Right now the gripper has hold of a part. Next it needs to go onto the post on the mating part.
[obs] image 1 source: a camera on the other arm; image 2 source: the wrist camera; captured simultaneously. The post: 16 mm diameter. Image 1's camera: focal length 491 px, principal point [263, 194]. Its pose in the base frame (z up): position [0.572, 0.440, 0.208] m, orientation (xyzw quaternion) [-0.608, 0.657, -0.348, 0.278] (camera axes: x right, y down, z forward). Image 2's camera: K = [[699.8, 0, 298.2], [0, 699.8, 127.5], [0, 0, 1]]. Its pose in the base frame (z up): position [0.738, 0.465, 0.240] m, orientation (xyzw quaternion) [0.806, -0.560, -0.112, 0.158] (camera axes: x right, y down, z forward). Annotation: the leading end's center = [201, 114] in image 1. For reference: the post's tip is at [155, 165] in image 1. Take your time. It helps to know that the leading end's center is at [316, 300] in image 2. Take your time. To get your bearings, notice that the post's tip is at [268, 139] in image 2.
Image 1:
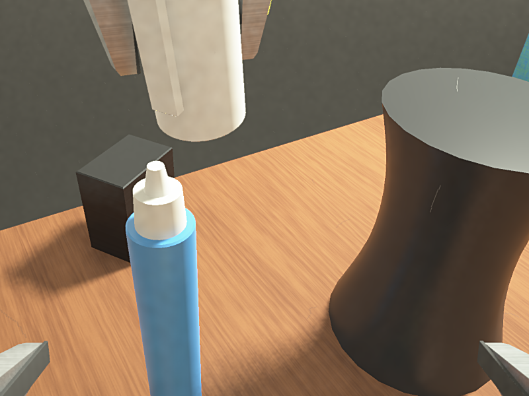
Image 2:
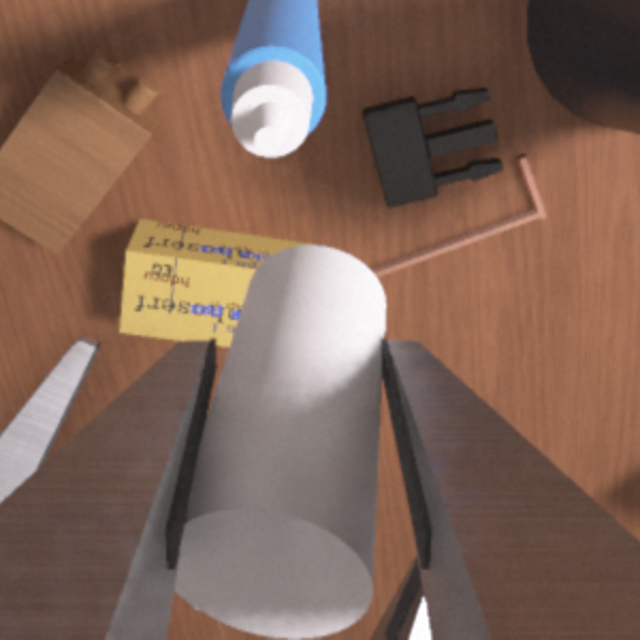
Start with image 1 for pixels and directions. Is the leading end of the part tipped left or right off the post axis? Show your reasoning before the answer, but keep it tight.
Leading end at [201, 114]
20 mm back along its center line: [190, 36]
If it were straight, that would be at [199, 31]
The difference has a component of 10.2 px left
At about 4.74 px/mm, that's 10.2 / 4.74 = 2.2 mm
Its back end leans asin(2.2 / 20) = 6° that way, so its leading end points right
Final answer: Right
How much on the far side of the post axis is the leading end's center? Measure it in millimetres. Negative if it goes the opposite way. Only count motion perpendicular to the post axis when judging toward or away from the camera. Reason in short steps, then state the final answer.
Image 1: leading end at [201, 114], post at [155, 165]
Image 2: leading end at [316, 300], post at [268, 139]
Let g be the gap along the axis, d the offset away from image 1's camera, and s the offset to the right in image 1
s ≈ 12.5 mm
In image 1 it looks 11.4 mm out along the axis: 0.83 g + 0.56 d - 0.03 s = 11.4
In image 2 it looks 23.6 mm out along the axis: 0.4 g - 0.9 d + 0.16 s = 23.6
Solving: g = 23.4 mm, d = -13.6 mm
Final answer: -13.6
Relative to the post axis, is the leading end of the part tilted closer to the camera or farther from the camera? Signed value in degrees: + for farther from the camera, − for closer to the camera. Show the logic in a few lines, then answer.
Leading end at [201, 114]
20 mm back along its center line: [190, 36]
If it were straight, that would be at [199, 31]
The difference has a component of 3.9 px closer to the camera
At about 1.66 px/mm, that's 3.9 / 1.66 = 2.3 mm
Its back end leans asin(2.3 / 20) = 7° that way, so its leading end points farther from the camera
Final answer: 7
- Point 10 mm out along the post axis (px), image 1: [152, 135]
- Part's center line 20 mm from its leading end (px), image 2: [297, 405]
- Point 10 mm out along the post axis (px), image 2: [265, 164]
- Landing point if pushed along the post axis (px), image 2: [313, 223]
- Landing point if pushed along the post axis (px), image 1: [203, 192]
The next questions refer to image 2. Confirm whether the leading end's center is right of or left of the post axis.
Right
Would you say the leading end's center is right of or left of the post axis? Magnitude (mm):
8.5 mm right
